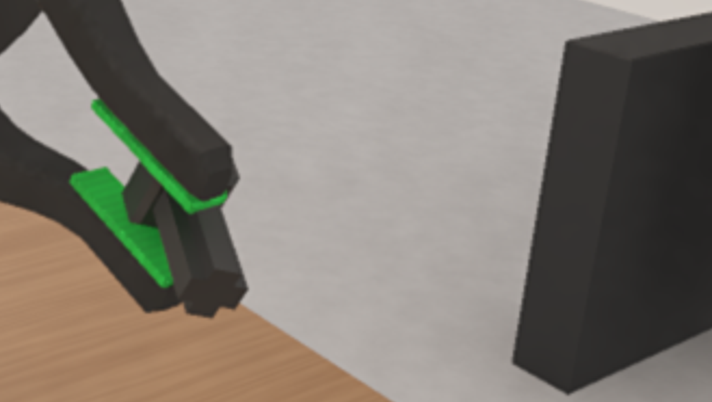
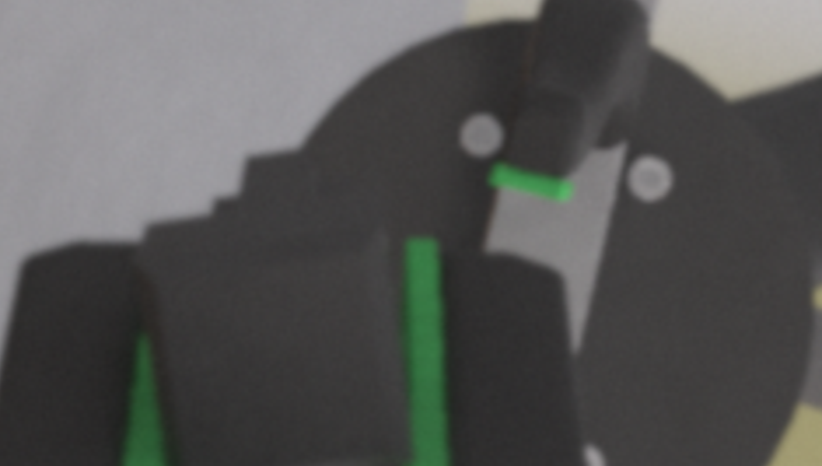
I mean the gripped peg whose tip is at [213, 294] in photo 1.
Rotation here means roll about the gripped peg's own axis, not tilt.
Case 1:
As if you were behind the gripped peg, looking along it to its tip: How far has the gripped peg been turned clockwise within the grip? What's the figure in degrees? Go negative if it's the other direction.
-10.6

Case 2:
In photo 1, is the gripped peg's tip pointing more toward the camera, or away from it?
toward

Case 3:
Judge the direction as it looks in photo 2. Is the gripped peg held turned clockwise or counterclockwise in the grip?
counterclockwise

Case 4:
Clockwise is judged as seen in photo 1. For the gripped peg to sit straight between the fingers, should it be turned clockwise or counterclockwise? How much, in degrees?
counterclockwise, 10.6 degrees

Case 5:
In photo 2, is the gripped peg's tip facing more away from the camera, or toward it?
away

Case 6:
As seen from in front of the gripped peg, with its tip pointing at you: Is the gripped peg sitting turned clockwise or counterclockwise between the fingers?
clockwise
